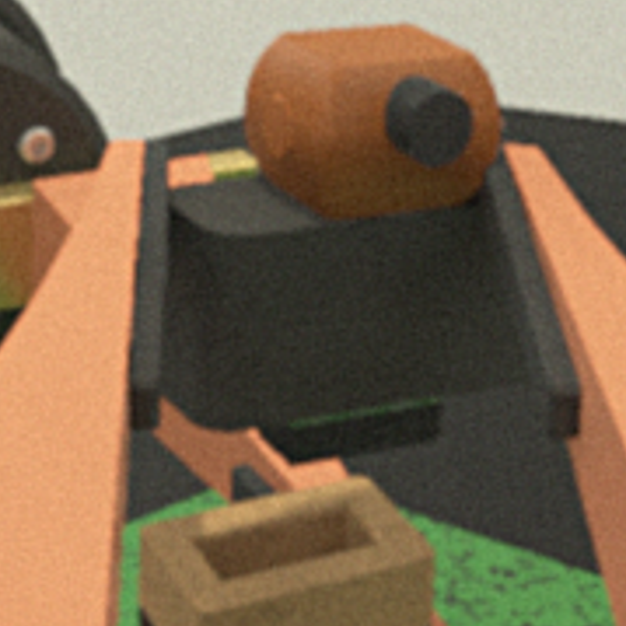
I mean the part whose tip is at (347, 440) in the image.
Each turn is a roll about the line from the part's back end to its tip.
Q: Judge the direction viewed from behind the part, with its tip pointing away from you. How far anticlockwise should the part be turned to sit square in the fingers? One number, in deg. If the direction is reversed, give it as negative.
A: -27
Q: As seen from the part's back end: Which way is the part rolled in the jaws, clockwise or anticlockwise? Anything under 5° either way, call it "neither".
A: Anticlockwise
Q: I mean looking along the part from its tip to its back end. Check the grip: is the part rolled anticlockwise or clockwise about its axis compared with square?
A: Clockwise
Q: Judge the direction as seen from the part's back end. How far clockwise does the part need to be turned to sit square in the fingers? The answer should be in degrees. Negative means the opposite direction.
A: 27
